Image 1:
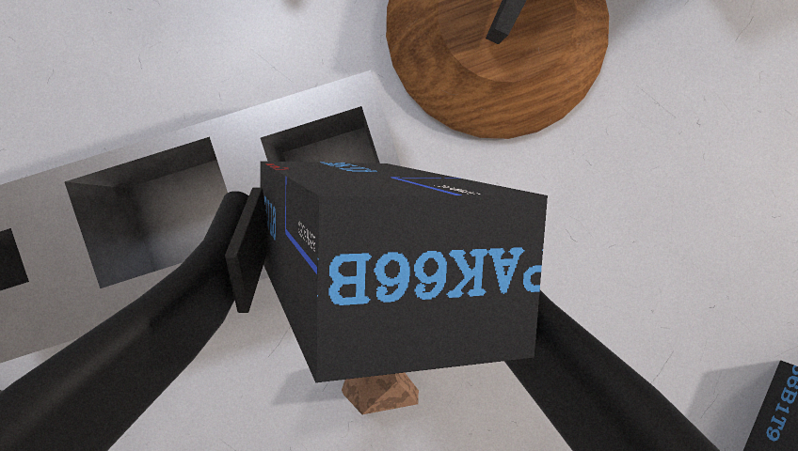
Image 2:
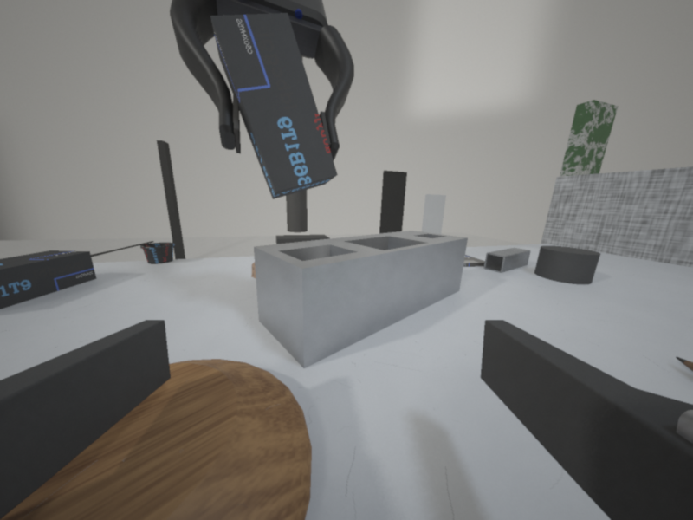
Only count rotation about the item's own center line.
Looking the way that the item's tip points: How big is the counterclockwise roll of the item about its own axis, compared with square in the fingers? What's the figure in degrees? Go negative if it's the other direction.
-2
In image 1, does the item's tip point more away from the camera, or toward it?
away
